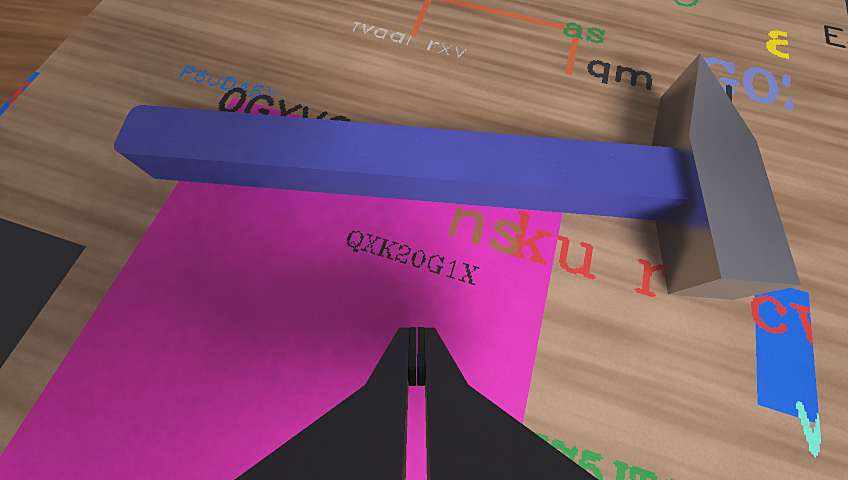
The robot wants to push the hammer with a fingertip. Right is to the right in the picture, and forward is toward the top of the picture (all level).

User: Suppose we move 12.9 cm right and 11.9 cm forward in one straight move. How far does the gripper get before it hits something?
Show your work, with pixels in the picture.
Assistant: Path of the gripper's tip: [417, 334] to [717, 49]
Height above the table: 1.0 cm to 1.0 cm
After 6.6 cm, a finger hits the hammer at [573, 195].
Answer: About 6.6 cm
